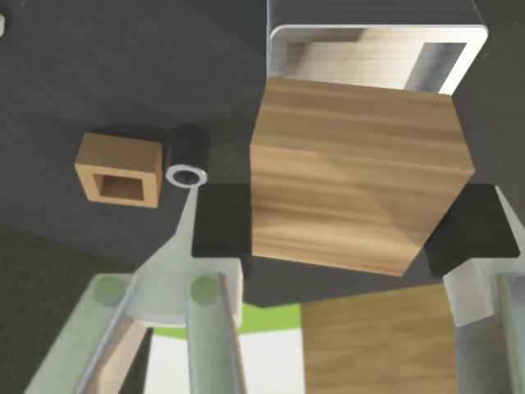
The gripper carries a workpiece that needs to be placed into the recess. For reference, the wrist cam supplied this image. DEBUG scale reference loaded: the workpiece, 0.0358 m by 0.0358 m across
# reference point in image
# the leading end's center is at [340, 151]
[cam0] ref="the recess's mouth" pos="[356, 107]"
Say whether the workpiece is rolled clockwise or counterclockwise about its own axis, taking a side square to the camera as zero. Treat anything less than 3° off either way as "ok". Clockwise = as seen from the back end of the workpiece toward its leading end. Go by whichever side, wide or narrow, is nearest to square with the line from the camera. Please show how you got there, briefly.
Across its leading end, its midline runs from [266, 142] to [417, 160]
Square to the camera, that would run from [267, 152] to [420, 150]
So it's rolled about 10° clockwise
Final answer: Clockwise

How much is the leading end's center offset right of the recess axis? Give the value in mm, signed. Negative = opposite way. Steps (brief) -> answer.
Leading end at [340, 151], recess at [356, 107]
Gap along the axis ≈ 13.2 mm
Pushed straight in, it lands at [334, 110]
Its miss has a component of 22.0 px left
Scale that way ≈ 4.05 px/mm
Offset = 22.0 / 4.05 = 5.4 mm
Final answer: -5.4

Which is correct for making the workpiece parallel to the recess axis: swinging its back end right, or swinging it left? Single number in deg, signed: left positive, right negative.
-5

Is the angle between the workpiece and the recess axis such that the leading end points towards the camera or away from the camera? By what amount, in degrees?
Away, 12°

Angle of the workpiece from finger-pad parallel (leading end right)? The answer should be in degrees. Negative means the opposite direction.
9
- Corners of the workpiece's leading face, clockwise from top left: [268, 76], [450, 94], [394, 207], [265, 190]
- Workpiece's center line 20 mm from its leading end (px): [339, 218]
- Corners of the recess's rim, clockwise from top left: [287, 42], [467, 42], [404, 152], [279, 152]
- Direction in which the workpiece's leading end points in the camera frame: [0.15, -0.76, 0.63]
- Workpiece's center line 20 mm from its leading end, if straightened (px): [351, 227]
